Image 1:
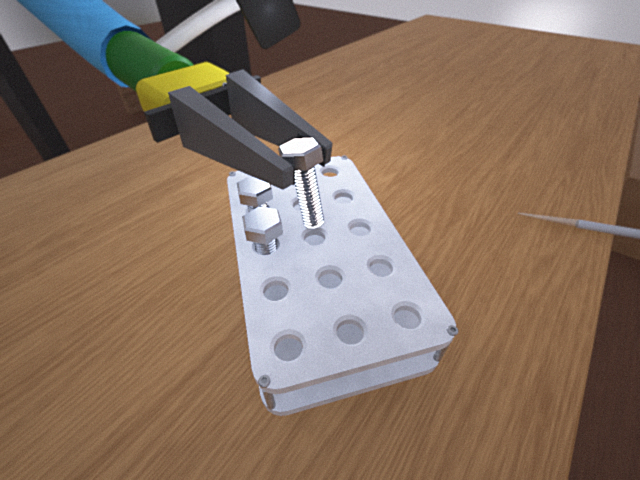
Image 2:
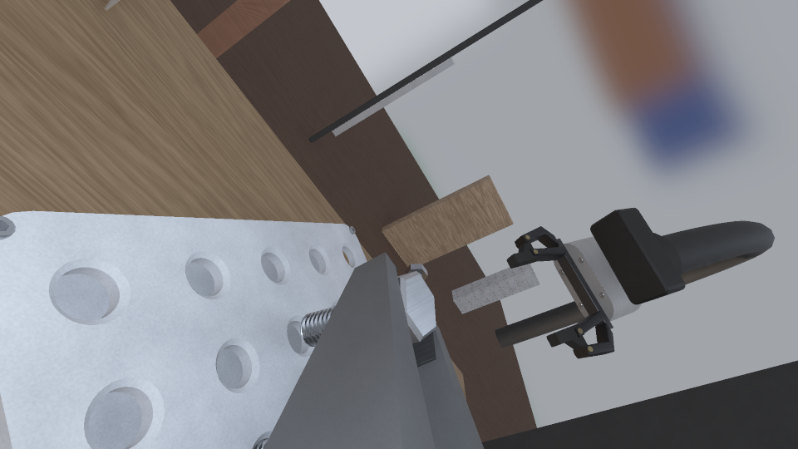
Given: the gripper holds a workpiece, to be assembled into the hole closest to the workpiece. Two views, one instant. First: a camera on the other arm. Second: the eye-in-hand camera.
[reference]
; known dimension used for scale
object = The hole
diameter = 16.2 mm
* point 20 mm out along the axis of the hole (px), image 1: [314, 215]
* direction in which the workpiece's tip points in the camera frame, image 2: [-0.83, 0.31, 0.46]
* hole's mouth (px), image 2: [301, 335]
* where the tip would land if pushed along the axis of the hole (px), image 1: [314, 232]
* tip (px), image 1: [314, 223]
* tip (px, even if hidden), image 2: [311, 329]
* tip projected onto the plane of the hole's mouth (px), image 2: [296, 336]
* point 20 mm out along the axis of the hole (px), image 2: [335, 321]
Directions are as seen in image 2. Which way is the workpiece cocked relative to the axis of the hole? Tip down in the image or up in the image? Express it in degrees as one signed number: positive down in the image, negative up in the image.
-7
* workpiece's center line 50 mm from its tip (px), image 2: [401, 308]
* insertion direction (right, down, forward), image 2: [-0.86, 0.42, 0.30]
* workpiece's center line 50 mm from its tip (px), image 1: [301, 159]
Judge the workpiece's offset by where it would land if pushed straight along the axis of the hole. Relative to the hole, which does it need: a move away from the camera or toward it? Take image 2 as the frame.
away
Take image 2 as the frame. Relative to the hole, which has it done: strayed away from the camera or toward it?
toward
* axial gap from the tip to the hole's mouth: 9.2 mm
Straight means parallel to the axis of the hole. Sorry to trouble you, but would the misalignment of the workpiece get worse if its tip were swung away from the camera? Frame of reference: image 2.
Yes
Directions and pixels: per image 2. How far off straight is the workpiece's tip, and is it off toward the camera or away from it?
9°, away from the camera
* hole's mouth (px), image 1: [314, 235]
